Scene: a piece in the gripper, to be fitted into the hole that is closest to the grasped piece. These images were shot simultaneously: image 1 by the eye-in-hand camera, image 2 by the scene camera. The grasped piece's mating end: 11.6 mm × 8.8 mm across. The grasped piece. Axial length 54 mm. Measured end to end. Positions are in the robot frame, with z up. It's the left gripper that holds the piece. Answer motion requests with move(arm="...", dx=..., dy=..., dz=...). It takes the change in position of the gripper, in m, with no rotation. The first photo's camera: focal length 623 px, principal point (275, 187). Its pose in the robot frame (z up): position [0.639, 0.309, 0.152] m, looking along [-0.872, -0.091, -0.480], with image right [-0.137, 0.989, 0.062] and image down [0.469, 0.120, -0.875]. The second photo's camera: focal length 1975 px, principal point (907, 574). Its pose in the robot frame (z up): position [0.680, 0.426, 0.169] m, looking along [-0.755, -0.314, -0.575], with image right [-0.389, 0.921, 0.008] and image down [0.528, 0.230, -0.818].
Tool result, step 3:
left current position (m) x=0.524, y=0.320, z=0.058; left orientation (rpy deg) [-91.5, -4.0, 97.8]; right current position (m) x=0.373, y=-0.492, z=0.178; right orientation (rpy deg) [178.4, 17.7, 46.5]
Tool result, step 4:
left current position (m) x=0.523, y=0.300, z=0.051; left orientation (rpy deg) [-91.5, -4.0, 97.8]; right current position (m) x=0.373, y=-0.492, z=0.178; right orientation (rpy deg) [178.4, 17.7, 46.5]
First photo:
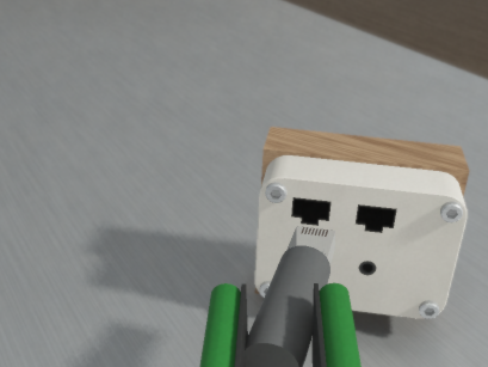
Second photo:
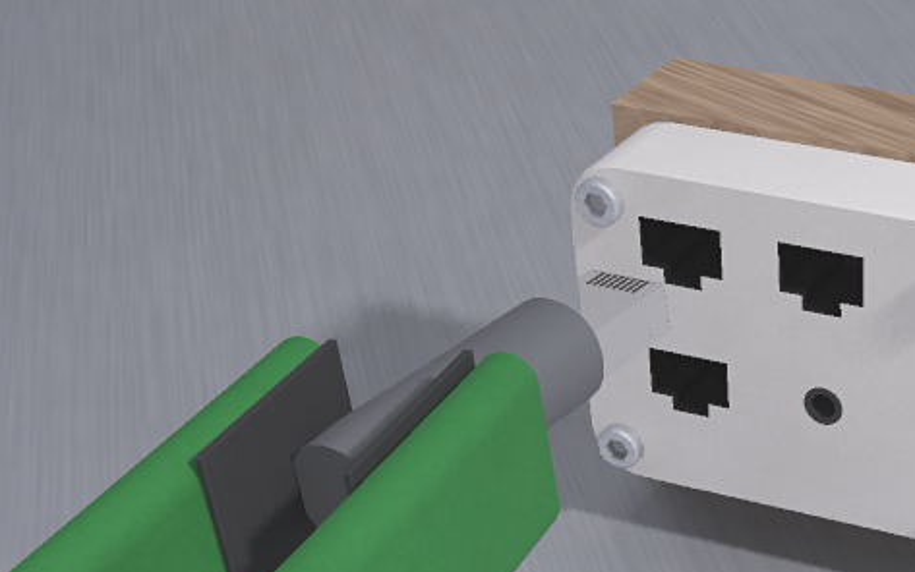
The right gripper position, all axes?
x=0.373, y=-0.492, z=0.178
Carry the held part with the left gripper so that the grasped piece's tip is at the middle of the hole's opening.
move(arm="left", dx=-0.019, dy=-0.003, dz=-0.002)
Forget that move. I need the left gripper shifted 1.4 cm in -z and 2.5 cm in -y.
move(arm="left", dx=0.000, dy=-0.025, dz=-0.014)
